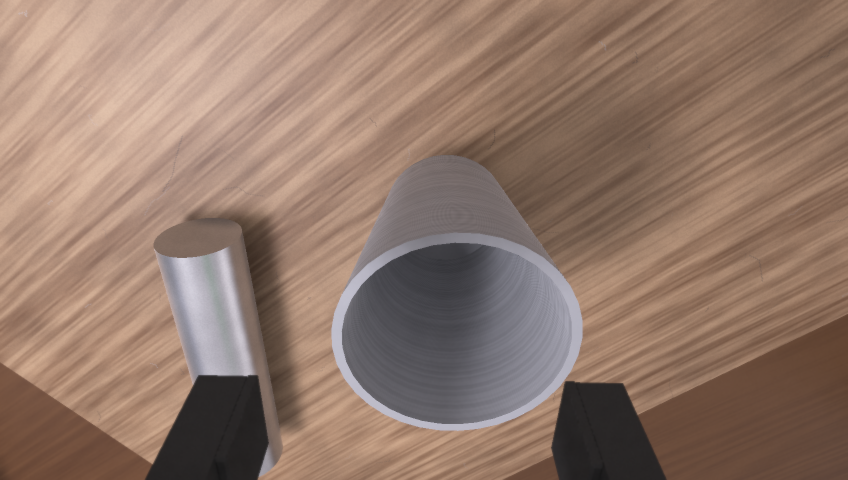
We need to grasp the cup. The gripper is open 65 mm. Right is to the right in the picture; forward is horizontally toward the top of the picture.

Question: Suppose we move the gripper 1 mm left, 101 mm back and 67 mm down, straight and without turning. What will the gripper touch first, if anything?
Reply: Nothing

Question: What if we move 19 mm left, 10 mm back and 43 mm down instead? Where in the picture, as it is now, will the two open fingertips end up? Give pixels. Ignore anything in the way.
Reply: (240, 324) and (457, 328)

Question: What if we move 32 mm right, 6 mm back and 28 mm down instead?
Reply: (413, 349) and (651, 354)
